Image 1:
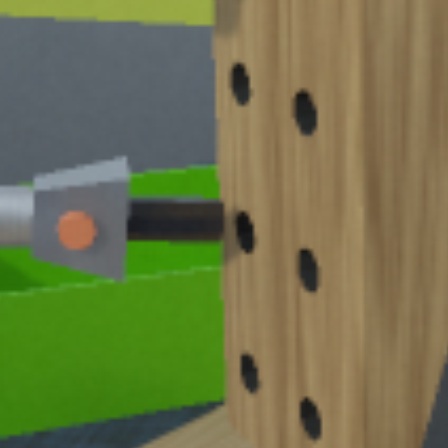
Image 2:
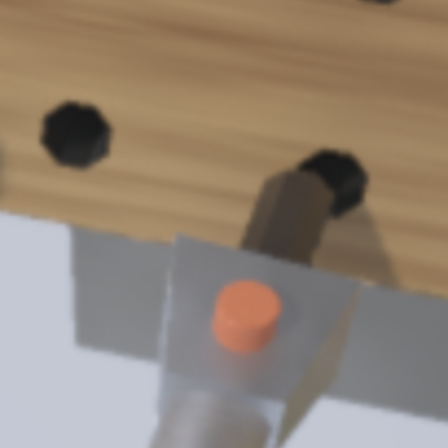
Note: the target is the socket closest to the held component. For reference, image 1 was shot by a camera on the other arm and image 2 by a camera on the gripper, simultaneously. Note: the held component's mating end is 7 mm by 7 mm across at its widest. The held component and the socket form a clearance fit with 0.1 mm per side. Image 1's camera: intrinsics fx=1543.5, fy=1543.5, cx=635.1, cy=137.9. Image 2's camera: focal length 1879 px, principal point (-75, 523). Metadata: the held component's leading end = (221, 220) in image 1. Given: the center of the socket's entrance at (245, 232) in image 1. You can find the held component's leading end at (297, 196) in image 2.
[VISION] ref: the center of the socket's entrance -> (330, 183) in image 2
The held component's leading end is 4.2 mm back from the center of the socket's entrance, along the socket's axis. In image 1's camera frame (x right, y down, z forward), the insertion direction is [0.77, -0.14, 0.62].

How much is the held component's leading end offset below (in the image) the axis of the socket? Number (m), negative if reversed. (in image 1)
-0.0028
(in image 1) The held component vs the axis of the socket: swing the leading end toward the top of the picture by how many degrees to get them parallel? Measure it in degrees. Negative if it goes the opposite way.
12
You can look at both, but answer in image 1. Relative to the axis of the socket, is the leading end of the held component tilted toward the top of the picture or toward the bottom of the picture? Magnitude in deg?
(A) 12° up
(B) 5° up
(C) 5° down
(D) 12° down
D
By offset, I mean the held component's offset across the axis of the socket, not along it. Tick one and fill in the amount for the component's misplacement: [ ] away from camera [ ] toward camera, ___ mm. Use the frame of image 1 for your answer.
Toward camera, 1.0 mm
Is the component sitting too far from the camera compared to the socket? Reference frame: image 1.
No
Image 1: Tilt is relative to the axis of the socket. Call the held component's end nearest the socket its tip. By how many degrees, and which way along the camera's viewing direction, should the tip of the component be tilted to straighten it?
16° away from the camera
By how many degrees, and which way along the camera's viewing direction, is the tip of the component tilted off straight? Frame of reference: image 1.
16° toward the camera
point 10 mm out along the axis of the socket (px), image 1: (190, 243)
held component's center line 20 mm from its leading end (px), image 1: (97, 218)
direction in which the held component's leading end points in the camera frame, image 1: [0.93, 0.04, 0.37]
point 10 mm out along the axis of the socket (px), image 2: (323, 226)
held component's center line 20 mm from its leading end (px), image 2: (246, 338)
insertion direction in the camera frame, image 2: [0.24, -0.56, 0.80]
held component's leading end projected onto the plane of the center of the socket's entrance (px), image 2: (300, 178)
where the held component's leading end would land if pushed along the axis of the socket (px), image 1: (244, 215)
